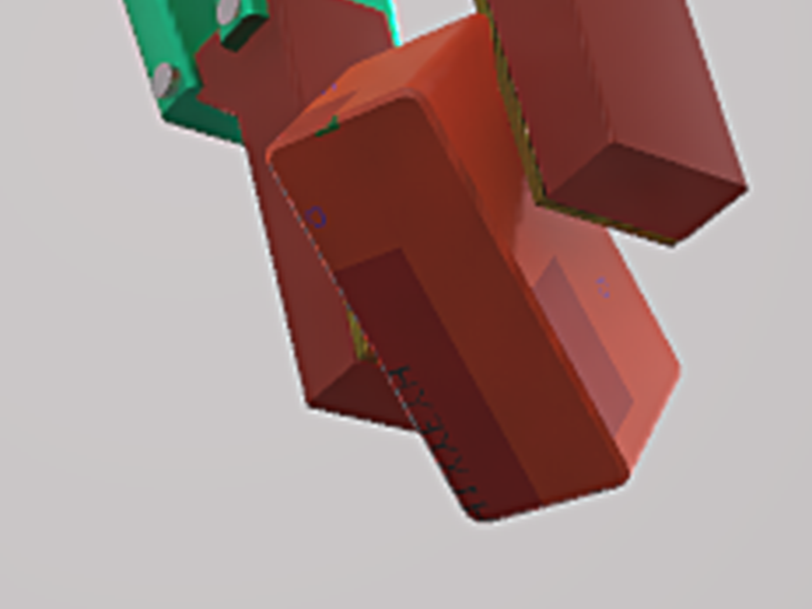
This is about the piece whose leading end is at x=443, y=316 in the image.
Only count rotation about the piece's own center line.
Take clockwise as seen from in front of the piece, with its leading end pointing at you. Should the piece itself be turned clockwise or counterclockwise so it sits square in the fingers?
counterclockwise

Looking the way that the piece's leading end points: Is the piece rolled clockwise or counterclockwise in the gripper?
counterclockwise

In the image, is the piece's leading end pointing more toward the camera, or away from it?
toward

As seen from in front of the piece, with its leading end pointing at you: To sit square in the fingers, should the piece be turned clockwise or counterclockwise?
counterclockwise
